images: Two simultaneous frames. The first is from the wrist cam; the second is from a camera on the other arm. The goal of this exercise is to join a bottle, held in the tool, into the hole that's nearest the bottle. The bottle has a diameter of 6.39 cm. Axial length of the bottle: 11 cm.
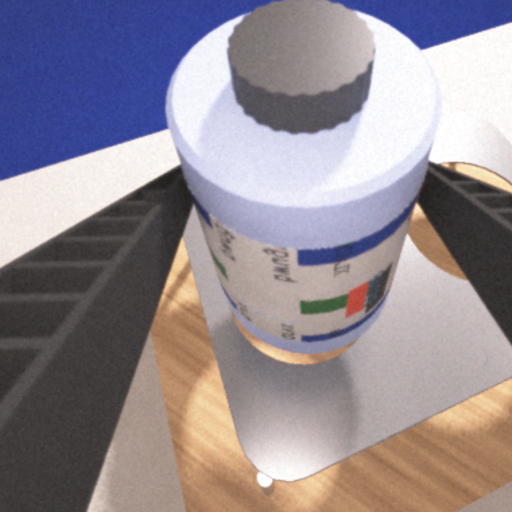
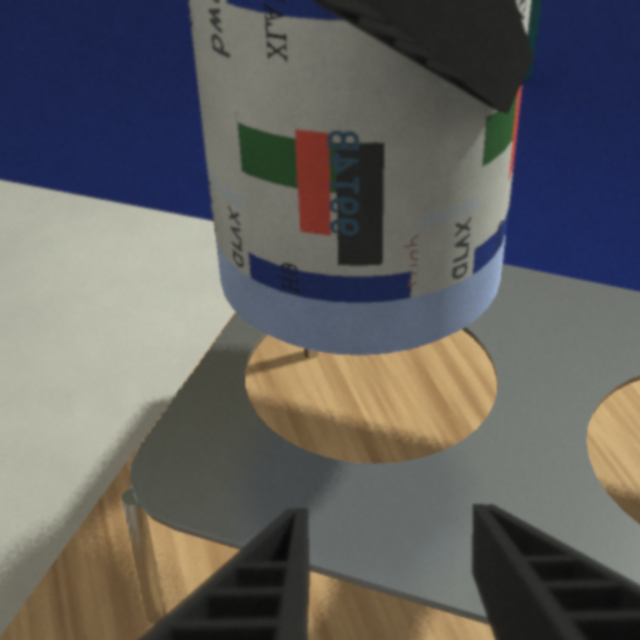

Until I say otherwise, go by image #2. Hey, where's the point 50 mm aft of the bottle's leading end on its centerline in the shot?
x=359, y=63

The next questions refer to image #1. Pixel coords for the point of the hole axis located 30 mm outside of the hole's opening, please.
x=302, y=252

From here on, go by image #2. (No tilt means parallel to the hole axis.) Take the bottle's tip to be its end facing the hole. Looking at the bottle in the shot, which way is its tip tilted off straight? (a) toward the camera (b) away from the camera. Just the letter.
a

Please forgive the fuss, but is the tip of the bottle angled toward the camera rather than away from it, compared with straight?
Yes

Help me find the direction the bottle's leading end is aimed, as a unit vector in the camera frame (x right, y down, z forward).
[0.02, 0.77, 0.64]

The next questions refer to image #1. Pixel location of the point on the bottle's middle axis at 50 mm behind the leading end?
x=303, y=192

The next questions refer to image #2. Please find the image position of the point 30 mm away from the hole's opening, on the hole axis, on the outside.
x=374, y=276

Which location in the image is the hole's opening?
x=370, y=372

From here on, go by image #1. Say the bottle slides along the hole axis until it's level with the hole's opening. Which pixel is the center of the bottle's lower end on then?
x=302, y=297

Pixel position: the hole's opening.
x=300, y=282

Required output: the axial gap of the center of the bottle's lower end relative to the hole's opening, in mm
34.1 mm

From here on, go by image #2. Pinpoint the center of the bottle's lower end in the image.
x=359, y=275

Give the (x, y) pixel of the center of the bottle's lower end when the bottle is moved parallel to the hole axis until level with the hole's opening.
x=356, y=385

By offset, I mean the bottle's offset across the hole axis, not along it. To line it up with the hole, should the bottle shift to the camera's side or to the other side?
the other side

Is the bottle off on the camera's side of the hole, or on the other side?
the camera's side

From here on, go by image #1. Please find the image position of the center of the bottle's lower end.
x=305, y=263

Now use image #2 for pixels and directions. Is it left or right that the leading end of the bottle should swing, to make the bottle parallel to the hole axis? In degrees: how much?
Left, 1 deg

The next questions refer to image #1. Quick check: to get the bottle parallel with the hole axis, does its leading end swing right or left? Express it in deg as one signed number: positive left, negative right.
2

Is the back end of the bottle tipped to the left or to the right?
left
